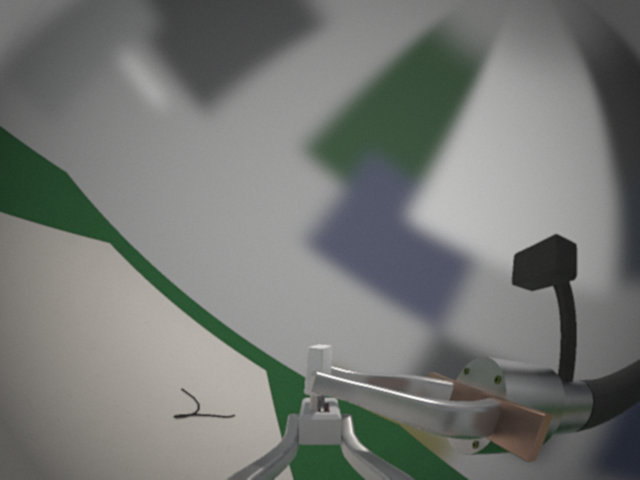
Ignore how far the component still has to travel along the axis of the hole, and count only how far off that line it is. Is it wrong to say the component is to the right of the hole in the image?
Yes
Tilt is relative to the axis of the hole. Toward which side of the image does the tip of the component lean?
Left
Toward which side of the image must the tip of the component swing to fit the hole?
Right
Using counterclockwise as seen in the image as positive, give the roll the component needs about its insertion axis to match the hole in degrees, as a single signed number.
17
